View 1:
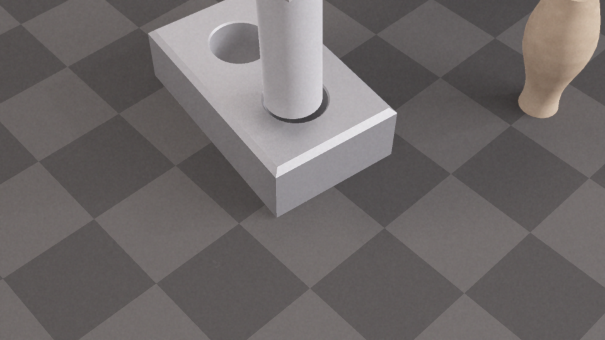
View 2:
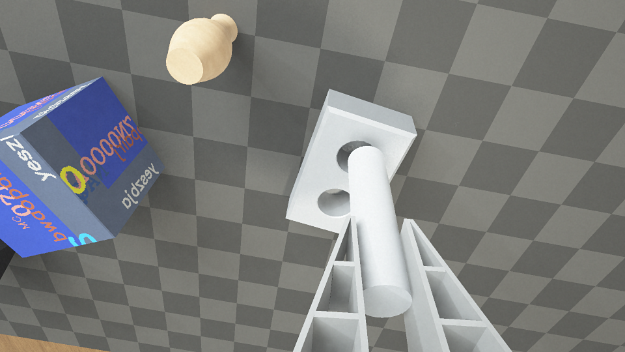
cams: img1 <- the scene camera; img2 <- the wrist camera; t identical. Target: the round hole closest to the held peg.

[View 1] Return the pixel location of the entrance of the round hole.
[295, 98]
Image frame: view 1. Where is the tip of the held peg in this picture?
[293, 97]
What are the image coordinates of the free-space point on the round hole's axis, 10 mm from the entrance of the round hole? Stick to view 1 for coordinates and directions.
[295, 74]
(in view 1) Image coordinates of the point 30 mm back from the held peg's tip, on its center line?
[289, 19]
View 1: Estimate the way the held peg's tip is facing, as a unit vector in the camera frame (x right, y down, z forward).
[0.02, 0.62, 0.78]
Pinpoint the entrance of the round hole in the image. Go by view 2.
[357, 158]
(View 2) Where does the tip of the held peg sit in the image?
[366, 161]
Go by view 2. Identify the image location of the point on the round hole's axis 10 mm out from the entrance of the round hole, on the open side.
[357, 170]
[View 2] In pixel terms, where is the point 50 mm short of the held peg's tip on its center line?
[375, 240]
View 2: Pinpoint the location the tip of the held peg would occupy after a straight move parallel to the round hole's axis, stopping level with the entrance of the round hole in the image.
[365, 155]
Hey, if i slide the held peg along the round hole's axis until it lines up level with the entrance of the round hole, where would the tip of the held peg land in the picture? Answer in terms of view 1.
[293, 109]
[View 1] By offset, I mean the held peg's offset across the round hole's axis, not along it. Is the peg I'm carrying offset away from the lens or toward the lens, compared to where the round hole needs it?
It's offset toward the lens.
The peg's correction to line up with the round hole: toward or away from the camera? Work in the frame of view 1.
Away
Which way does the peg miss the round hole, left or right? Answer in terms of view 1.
left
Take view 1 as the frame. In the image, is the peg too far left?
Yes
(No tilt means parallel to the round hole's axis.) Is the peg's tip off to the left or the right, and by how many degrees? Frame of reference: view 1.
The right, 1.9°
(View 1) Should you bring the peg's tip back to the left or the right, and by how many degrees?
The left, 1.9°
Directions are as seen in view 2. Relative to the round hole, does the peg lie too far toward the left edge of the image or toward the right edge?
It lies too far toward the right edge.
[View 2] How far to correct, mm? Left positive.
4.3 mm
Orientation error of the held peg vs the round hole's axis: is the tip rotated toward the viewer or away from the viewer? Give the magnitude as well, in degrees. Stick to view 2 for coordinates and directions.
Toward, 1.2°
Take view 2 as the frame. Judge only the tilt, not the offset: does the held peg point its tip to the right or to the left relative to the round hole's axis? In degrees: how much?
Left, 1.8°
